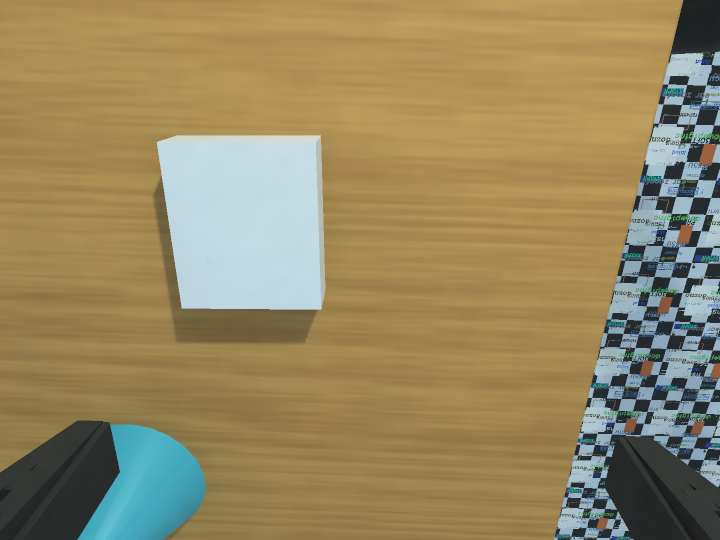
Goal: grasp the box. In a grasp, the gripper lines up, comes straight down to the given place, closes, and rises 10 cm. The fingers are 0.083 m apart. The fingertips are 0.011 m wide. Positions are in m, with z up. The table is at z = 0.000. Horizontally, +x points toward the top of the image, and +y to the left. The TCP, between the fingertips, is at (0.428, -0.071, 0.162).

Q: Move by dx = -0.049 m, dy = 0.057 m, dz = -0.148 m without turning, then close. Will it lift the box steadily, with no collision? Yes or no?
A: No
